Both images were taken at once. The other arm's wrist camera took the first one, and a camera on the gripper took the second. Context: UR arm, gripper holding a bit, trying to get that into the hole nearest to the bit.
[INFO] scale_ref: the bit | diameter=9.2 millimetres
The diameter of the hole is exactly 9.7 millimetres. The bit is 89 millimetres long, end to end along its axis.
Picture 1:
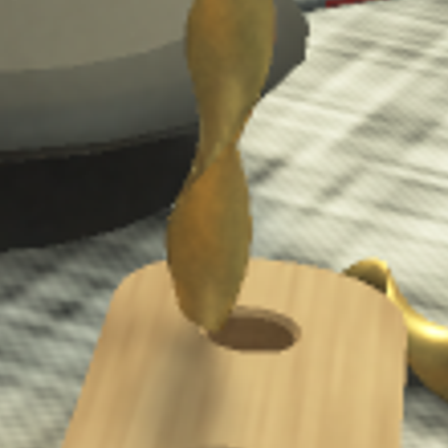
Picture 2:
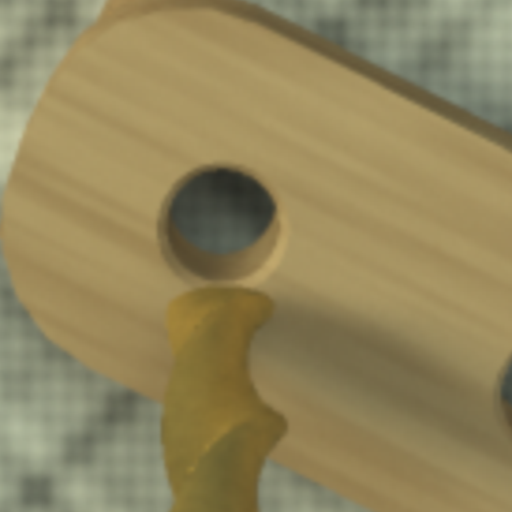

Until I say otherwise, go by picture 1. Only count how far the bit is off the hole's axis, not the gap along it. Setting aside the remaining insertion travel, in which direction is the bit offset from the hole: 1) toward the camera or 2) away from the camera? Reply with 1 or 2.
1
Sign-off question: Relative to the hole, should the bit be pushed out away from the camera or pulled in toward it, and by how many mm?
Out away from the camera, 2.2 mm
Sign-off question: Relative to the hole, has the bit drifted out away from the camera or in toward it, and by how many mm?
In toward the camera, 2.2 mm
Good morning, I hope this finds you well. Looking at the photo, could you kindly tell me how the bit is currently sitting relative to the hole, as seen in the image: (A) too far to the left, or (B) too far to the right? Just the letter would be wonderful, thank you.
A
